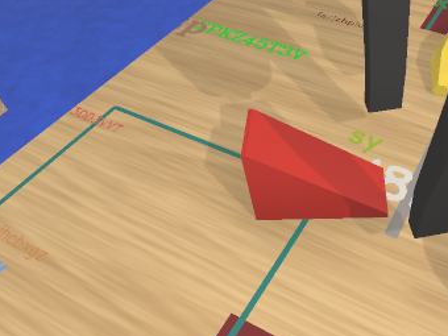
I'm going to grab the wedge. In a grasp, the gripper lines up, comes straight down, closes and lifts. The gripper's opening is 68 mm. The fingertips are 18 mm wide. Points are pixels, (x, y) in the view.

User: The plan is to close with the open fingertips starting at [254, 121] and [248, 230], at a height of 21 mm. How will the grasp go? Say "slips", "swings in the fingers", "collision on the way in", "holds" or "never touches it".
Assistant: holds
